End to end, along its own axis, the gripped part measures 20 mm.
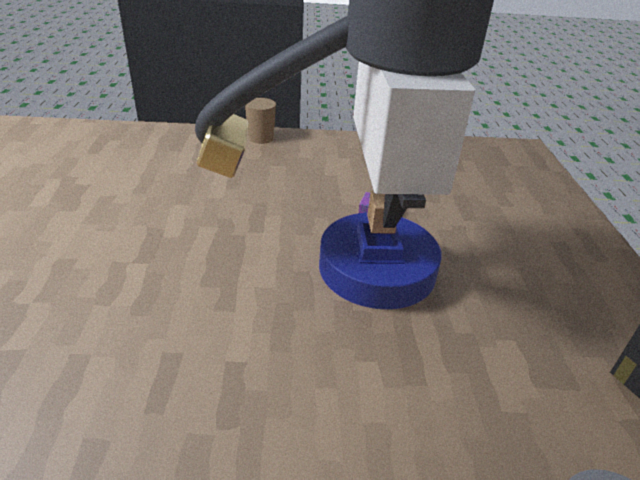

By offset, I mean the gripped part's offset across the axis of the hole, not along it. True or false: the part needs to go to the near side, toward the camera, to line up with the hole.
True

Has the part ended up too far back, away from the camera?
Yes

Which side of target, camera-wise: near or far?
Far.
